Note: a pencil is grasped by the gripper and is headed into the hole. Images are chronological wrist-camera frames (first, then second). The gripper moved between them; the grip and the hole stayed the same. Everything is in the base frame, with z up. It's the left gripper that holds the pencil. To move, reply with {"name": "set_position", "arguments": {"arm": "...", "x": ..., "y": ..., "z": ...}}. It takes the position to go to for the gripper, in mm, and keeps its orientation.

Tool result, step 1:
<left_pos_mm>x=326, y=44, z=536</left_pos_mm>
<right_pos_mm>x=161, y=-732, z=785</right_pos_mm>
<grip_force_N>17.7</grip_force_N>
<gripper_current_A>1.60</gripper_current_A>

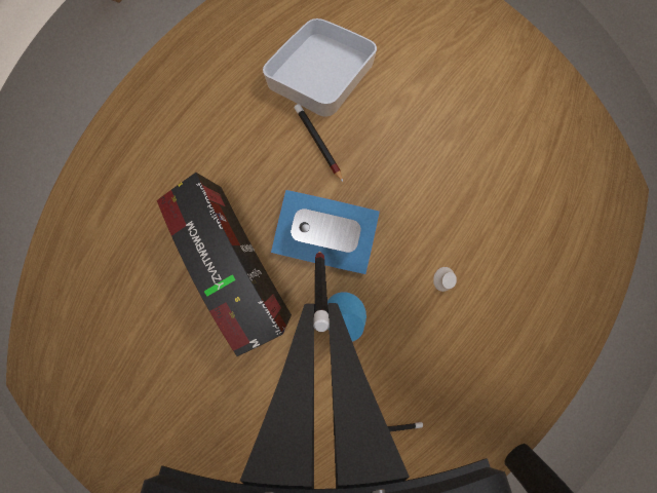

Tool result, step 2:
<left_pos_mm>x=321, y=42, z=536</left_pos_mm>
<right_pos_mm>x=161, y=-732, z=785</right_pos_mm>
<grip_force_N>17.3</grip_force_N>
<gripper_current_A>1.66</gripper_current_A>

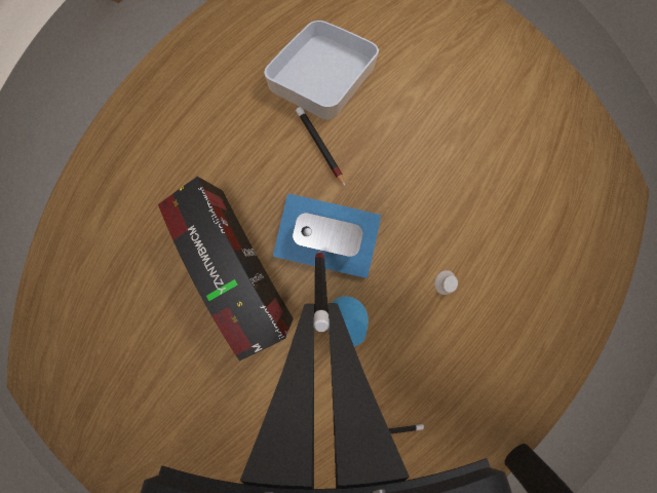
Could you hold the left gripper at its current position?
{"name": "set_position", "arguments": {"arm": "left", "x": 321, "y": 42, "z": 536}}
